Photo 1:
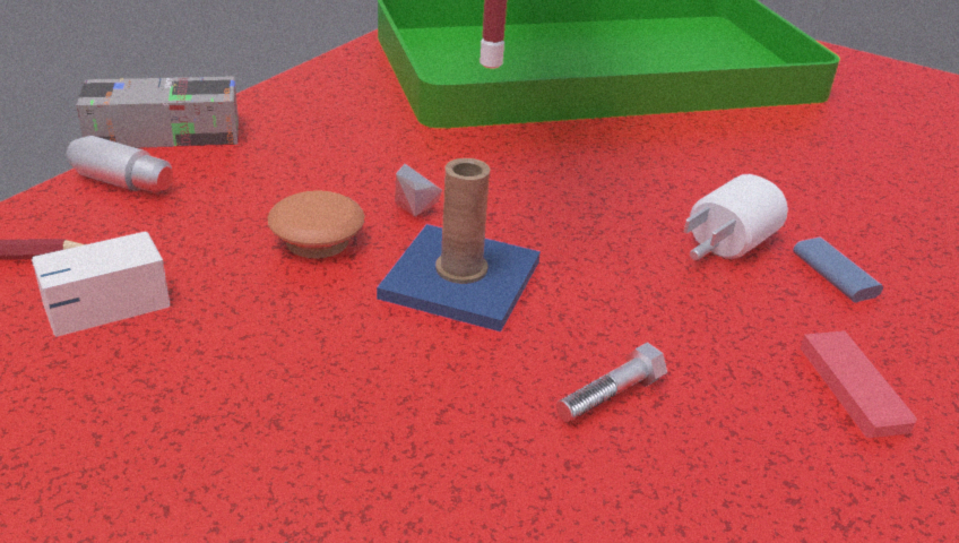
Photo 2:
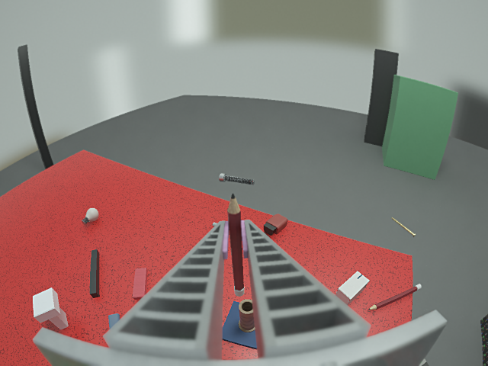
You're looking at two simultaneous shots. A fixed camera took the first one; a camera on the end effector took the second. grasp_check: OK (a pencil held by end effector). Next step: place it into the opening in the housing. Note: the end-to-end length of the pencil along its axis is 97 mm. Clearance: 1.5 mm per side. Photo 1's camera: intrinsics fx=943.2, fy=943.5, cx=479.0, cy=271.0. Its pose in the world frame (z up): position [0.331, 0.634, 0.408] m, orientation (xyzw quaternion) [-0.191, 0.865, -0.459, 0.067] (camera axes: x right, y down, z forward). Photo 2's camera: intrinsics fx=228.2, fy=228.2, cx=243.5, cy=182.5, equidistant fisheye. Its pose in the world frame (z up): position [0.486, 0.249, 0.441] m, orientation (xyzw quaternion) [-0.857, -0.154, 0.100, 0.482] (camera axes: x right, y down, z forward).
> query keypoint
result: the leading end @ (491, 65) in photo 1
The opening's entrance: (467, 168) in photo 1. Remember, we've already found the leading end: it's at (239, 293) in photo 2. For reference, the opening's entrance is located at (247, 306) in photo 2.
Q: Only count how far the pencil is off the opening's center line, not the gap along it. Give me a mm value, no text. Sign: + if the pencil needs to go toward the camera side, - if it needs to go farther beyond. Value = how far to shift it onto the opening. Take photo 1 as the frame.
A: 7
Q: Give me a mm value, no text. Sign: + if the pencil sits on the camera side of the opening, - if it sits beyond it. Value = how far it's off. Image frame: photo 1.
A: -7
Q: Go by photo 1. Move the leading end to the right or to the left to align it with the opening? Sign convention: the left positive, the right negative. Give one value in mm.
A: +6
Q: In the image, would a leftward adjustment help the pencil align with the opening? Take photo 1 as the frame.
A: Yes
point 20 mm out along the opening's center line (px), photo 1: (470, 119)
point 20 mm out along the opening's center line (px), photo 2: (247, 296)
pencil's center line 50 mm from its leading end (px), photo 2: (236, 253)
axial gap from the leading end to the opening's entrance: 38 mm
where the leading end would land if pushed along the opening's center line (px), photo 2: (241, 313)
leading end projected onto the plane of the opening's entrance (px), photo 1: (484, 160)
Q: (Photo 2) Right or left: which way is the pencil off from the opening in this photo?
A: It's off to the left.
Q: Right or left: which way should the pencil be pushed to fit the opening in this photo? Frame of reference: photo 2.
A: It should be pushed to the right.
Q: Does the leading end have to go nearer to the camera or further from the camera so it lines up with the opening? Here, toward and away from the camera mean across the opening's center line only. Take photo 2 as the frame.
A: further
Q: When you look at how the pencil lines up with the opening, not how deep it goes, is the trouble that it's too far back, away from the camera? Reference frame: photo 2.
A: No
